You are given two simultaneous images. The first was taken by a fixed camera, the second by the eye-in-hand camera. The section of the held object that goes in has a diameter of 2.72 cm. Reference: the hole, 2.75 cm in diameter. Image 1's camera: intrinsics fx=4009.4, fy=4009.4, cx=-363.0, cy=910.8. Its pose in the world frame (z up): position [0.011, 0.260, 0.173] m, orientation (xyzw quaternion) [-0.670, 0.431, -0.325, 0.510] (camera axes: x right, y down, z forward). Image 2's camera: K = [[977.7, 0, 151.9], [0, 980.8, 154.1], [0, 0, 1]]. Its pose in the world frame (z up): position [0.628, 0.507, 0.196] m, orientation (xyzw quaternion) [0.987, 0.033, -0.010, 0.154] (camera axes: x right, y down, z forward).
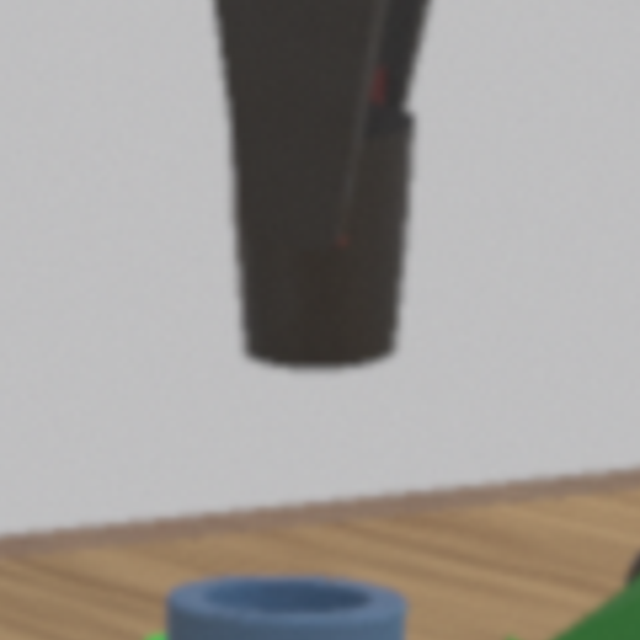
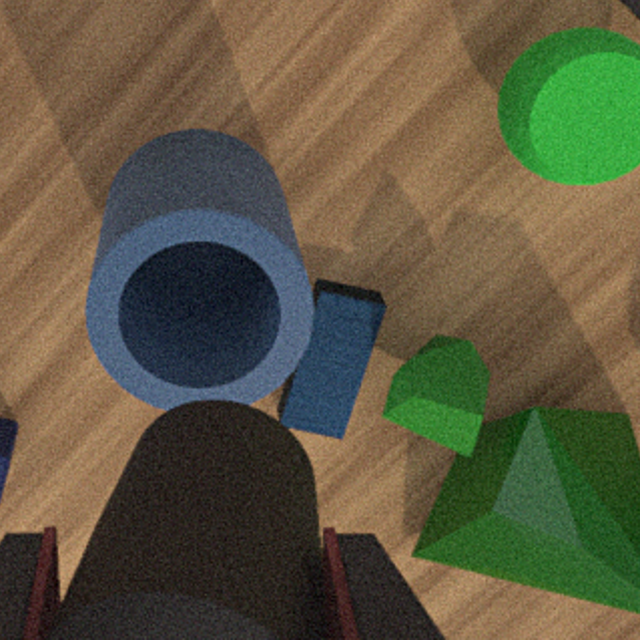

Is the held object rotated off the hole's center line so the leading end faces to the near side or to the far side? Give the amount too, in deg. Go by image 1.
9° to the far side

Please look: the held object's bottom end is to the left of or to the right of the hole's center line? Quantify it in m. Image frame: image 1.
0.0037 m right

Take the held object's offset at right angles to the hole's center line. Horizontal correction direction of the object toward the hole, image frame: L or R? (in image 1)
L

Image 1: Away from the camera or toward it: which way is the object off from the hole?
away

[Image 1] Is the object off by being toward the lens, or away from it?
Away from the lens, 1.7 mm.
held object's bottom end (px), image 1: (319, 348)
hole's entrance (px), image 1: (286, 596)
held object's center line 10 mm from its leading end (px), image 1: (320, 287)
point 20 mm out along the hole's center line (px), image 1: (291, 474)
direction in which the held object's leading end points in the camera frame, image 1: [0.06, 0.91, 0.41]
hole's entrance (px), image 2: (199, 316)
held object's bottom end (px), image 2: (221, 481)
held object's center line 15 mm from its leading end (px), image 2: (206, 560)
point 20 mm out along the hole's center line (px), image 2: (201, 378)
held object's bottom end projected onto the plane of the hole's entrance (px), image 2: (213, 334)
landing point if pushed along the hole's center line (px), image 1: (309, 595)
